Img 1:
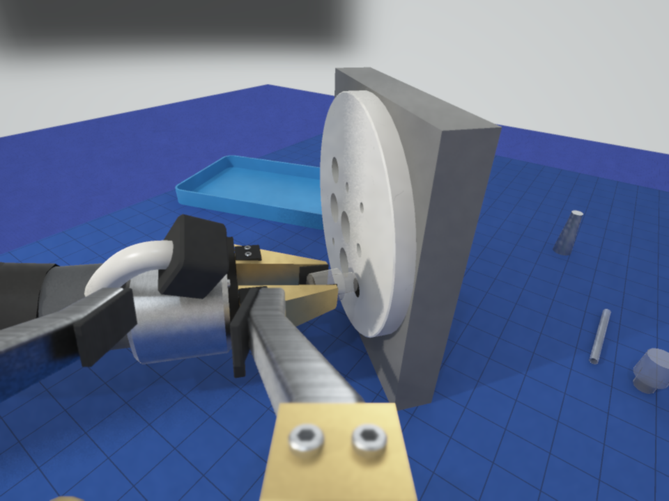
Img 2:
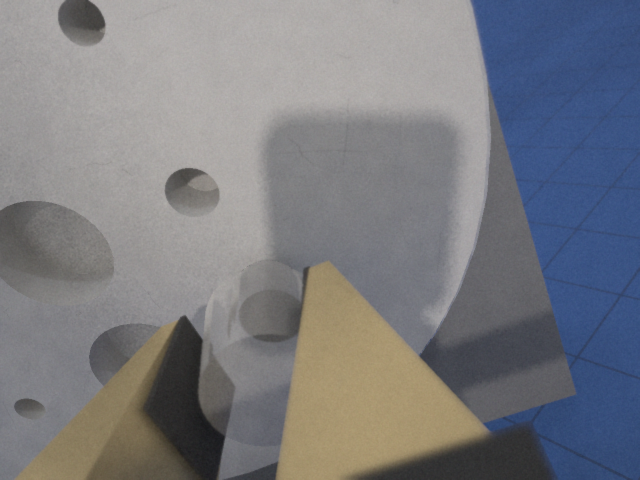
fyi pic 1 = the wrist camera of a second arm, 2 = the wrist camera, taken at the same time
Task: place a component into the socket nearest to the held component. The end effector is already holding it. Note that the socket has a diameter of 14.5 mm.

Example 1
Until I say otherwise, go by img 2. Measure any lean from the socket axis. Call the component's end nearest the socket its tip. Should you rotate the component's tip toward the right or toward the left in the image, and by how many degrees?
Toward the right, 3°

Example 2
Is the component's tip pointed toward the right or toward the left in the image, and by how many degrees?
Toward the left, 3°

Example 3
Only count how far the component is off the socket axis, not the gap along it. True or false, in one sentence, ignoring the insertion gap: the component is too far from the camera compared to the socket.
False, it is not too far from the camera.

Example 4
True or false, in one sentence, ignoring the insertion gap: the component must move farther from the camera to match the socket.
True, it must move farther from the camera.

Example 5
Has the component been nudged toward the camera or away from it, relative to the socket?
Toward it

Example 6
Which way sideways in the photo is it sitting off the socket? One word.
left

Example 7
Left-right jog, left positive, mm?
-1.4 mm

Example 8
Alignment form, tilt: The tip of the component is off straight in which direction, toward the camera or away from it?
The tip is off straight by 9° away from the camera.

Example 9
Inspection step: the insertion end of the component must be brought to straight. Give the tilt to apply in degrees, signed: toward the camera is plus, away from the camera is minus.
9°
